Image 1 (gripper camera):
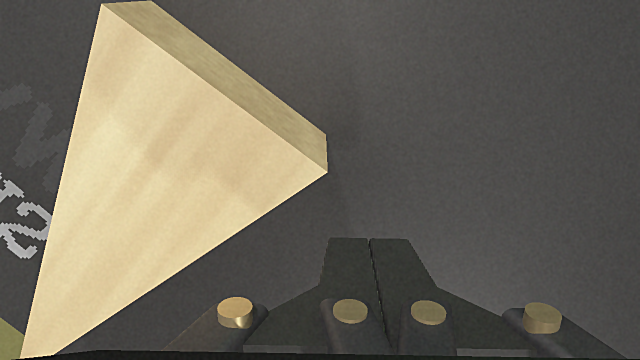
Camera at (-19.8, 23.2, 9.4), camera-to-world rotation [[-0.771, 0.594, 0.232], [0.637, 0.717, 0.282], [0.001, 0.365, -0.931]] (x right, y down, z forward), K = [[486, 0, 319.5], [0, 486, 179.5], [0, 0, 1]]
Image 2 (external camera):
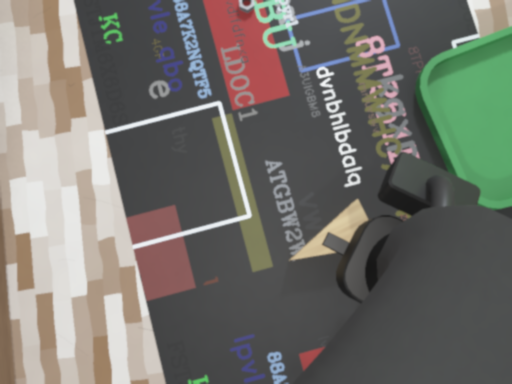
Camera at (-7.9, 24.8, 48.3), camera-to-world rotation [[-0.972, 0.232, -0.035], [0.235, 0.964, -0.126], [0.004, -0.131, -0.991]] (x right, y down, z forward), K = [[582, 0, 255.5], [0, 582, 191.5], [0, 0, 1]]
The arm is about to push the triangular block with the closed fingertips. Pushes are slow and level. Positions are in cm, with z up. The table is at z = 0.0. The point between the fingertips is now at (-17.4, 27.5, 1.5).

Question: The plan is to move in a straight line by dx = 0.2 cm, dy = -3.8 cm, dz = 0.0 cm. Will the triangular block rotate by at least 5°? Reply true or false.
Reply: true
